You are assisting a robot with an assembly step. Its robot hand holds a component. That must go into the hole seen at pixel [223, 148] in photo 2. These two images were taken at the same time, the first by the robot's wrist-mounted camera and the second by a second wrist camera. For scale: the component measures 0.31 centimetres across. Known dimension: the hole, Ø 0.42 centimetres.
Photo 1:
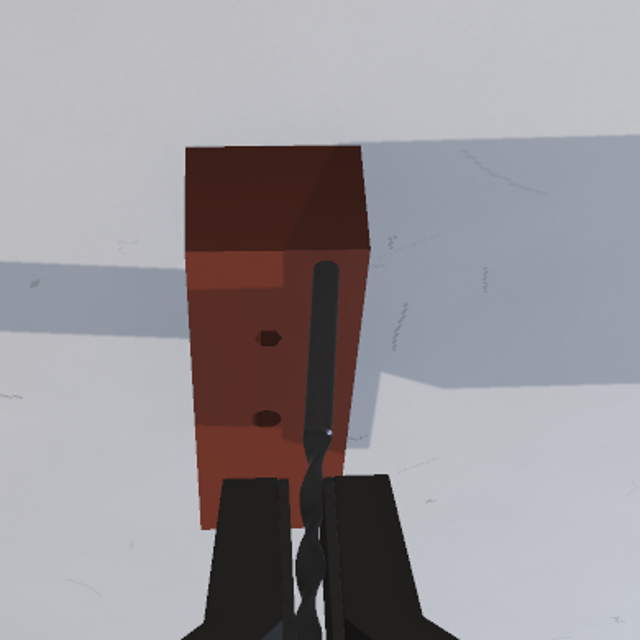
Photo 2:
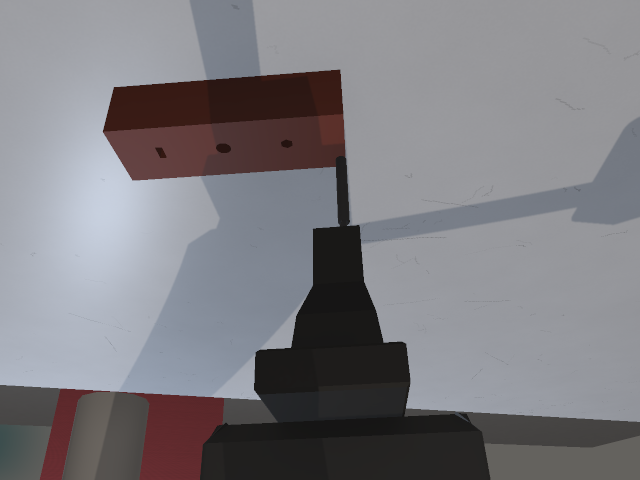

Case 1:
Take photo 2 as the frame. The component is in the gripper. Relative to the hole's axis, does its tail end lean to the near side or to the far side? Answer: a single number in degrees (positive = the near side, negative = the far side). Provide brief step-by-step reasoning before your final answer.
If it were straight, the component would be seen about 50° from end-on
It's seen about 45° from end-on
Its tail end leans 50 - 45 = 5° to the near side, so its leading end points to the far side
Final answer: +5

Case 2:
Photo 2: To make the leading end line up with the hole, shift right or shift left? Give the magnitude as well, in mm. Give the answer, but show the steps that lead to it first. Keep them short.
Leading end at (340,159), hole at (223,148)
Gap along the axis ≈ 1.4 mm
Pushed straight in, it lands at (340,155)
Its miss has a component of 117.3 px right
Scale that way ≈ 3.5 px/mm
Offset = 117.3 / 3.5 = 33.5 mm
Final answer: Left, 33.5 mm

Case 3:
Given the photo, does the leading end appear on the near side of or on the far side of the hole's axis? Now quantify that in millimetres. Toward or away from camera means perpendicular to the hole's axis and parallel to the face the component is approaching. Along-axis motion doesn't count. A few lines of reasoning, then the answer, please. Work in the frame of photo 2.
Photo 2: leading end at (340,159), hole at (223,148)
Photo 1: leading end at (326,267), hole at (266,419)
Let g be the gap along the axis, d the offset away from photo 2's camera, and s the offset to the right in photo 2
s ≈ 33.5 mm
In photo 2 it looks -0.9 mm out along the axis: 0.76 g + 0.64 d - 0.09 s = -0.9
In photo 1 it looks 7.7 mm across the axis (right is positive): 0.98 d + 0.18 s = 7.7
Solving: g = 1.3 mm, d = 1.7 mm
Final answer: Far side, 1.7 mm
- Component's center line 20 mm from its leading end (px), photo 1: (319,408)
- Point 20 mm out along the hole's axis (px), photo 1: (270,545)
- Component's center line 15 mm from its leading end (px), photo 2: (342,198)
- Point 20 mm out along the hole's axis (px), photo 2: (218,206)
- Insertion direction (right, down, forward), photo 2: [-0.02, -0.85, 0.52]
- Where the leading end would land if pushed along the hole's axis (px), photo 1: (326,258)

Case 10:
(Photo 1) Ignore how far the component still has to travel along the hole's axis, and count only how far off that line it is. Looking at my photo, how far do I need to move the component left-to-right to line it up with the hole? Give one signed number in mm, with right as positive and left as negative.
-8.6 mm

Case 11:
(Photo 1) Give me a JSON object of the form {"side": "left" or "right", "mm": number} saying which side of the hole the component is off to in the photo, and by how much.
{"side": "right", "mm": 8.6}
